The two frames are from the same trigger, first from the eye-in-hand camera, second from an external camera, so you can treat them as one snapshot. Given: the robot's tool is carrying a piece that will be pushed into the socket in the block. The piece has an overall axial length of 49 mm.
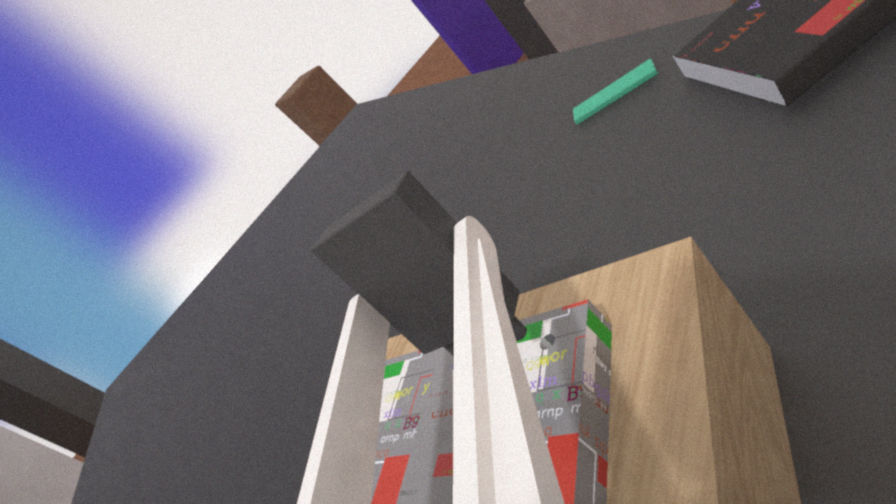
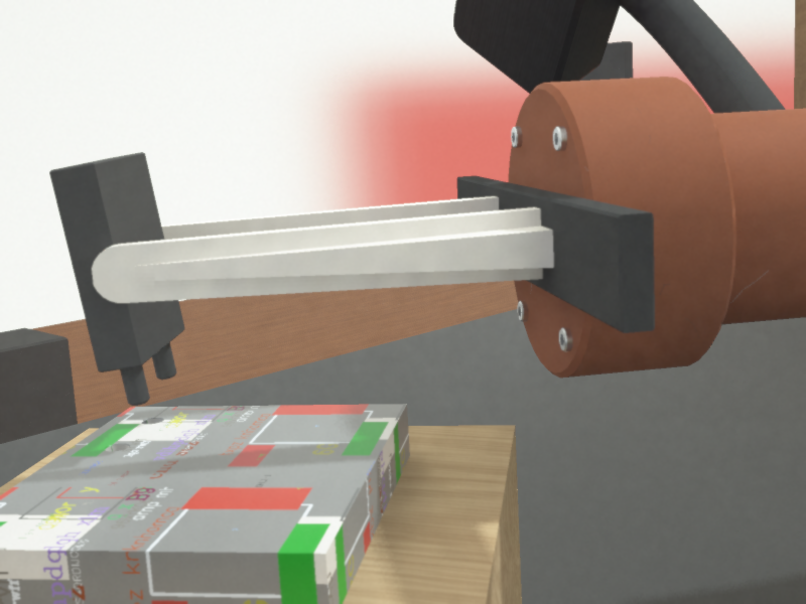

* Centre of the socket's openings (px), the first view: (518, 348)
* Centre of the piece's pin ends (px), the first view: (492, 346)
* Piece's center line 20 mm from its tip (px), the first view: (441, 296)
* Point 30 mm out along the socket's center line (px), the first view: (446, 284)
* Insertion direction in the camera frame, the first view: [0.65, 0.61, 0.45]
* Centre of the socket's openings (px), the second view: (135, 433)
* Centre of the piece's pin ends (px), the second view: (154, 389)
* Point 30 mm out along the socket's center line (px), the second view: (121, 296)
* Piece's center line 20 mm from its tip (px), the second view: (132, 299)
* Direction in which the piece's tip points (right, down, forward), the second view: [0.18, 0.97, 0.19]
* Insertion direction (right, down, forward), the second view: [0.05, 0.98, 0.17]
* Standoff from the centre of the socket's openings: 9.7 mm
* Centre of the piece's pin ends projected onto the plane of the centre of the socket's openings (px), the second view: (158, 433)
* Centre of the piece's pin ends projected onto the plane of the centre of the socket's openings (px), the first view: (514, 365)
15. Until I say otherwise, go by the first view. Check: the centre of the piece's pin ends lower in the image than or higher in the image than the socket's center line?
Lower
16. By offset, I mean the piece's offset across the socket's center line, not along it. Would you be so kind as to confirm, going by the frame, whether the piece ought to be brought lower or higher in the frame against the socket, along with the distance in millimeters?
Higher, 4.0 mm
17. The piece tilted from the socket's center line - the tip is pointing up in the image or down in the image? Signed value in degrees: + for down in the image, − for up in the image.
+3
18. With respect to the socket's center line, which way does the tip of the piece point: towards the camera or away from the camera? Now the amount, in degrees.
6° towards
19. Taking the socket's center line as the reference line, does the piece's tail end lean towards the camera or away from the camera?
Away
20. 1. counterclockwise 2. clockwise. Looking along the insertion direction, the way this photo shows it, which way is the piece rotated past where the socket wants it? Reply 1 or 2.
1
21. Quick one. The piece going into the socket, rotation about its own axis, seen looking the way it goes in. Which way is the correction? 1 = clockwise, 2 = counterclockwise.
1
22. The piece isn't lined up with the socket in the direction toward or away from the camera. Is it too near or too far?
Too near
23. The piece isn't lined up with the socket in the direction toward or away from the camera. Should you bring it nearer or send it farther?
Farther
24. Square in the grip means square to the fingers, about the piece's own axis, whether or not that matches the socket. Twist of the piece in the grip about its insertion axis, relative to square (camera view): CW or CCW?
CW
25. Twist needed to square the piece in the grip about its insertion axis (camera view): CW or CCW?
CCW
